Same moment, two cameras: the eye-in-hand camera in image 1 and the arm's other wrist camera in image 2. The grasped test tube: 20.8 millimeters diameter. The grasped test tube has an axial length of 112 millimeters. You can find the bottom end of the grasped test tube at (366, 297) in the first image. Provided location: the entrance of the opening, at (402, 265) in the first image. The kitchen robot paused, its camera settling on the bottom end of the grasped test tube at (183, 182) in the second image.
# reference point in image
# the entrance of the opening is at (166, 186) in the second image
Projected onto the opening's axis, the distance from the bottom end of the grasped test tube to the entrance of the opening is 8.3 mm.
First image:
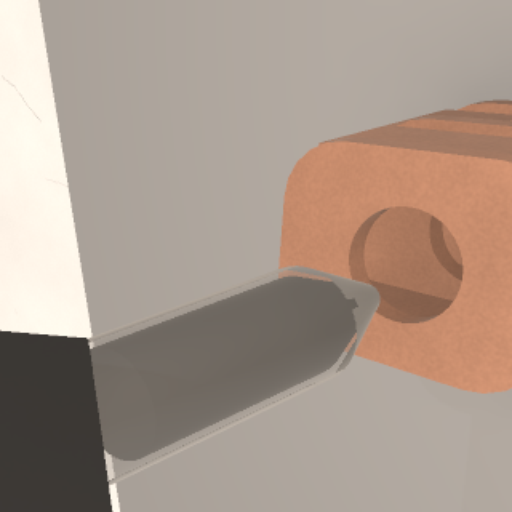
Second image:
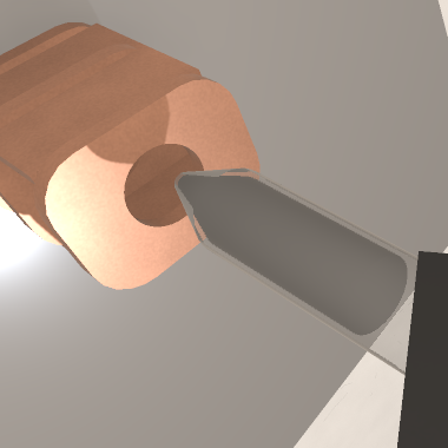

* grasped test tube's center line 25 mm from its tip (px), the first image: (278, 334)
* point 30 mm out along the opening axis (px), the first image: (299, 307)
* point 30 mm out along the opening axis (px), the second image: (245, 233)
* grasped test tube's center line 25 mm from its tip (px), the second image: (252, 222)
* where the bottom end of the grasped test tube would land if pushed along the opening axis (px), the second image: (163, 170)
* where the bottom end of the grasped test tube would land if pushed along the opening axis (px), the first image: (393, 286)
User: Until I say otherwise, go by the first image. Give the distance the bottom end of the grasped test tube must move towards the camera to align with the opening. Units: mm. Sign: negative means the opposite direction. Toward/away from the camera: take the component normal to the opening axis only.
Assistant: 3.5
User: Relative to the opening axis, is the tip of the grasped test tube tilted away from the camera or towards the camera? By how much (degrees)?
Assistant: 0.0 deg
